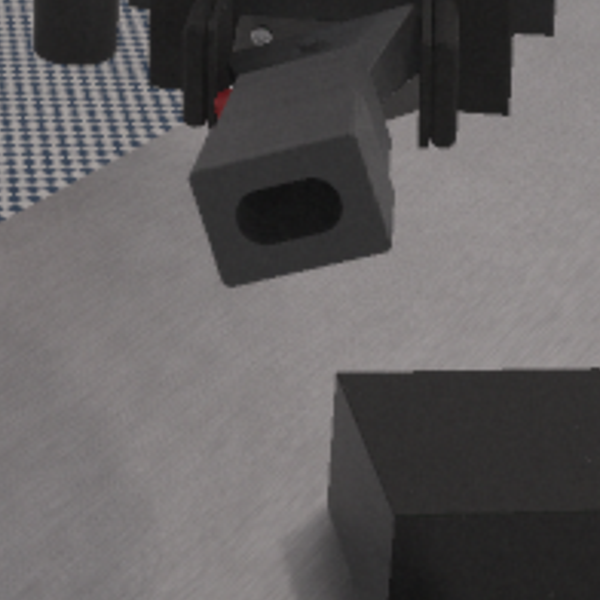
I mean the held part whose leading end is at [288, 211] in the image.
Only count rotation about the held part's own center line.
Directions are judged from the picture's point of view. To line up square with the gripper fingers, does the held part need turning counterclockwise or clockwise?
clockwise
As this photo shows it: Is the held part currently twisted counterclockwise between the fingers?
yes
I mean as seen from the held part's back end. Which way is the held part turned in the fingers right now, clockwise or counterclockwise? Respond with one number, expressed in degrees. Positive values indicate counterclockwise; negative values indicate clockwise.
-19
